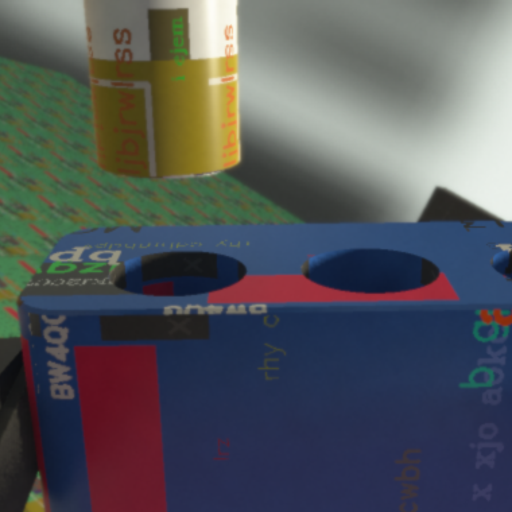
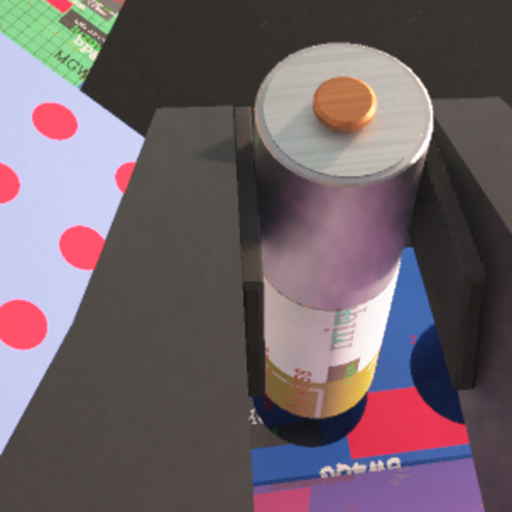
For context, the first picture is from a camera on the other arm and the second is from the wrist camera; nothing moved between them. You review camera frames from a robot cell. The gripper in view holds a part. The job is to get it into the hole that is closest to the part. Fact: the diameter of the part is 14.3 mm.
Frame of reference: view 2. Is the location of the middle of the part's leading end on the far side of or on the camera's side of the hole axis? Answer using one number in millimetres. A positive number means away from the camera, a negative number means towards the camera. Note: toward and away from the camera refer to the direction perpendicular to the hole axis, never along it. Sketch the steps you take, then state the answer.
View 2: tip at (313, 359), hole at (309, 389)
View 1: tip at (169, 164), hole at (178, 272)
Let g be the gap along the axis, d the offset away from view 2's camera, and s the offset to the right in view 2
s ≈ 0.1 mm
In view 2 it looks 3.4 mm out along the axis: 0.36 g + 0.93 d = 3.4
In view 1 it looks 10.9 mm out along the axis: 0.95 g + 0.3 d - 0.12 s = 10.9
Solving: g = 11.8 mm, d = -0.9 mm
Answer: -0.9
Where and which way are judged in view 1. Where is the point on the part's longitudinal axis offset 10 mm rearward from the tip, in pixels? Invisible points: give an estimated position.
(163, 61)
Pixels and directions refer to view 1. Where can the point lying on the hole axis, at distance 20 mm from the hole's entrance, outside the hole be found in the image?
(167, 80)
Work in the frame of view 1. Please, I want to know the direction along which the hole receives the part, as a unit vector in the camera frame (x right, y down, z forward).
[0.01, 0.92, 0.39]
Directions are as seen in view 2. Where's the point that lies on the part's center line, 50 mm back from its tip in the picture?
(343, 108)
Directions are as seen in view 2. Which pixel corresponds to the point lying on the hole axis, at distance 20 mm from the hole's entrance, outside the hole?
(317, 322)
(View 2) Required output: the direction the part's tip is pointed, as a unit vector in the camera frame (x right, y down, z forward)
[0.01, 0.59, 0.80]
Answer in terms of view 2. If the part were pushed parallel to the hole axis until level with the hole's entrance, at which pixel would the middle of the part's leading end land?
(309, 396)
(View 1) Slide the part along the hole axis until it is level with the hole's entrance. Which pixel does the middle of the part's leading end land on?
(175, 275)
